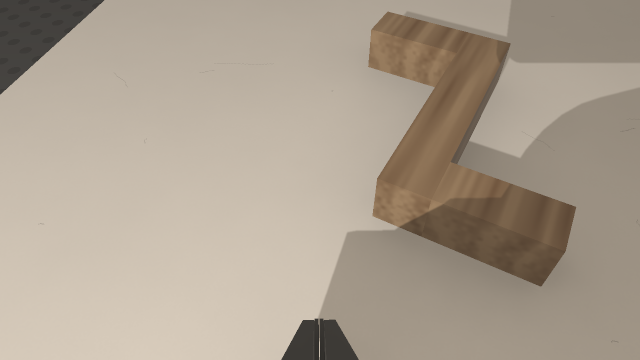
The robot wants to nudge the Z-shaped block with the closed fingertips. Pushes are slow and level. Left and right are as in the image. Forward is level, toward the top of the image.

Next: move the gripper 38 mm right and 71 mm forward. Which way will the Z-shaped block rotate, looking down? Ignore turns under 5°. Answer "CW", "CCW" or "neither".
neither
